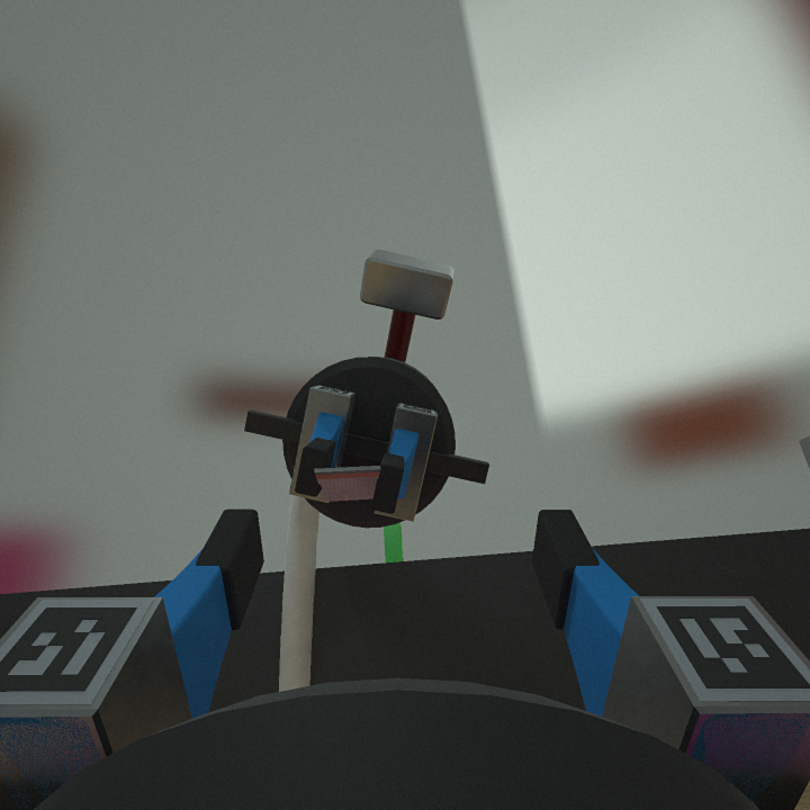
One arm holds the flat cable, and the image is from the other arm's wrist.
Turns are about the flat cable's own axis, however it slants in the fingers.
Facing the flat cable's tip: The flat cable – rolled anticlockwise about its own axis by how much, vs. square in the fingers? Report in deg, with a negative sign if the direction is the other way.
16

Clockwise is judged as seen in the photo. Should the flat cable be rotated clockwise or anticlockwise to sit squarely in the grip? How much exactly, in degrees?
16° clockwise

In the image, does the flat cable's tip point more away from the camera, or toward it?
Toward

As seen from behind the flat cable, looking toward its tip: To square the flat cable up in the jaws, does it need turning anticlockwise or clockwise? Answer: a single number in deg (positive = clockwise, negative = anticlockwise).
-16
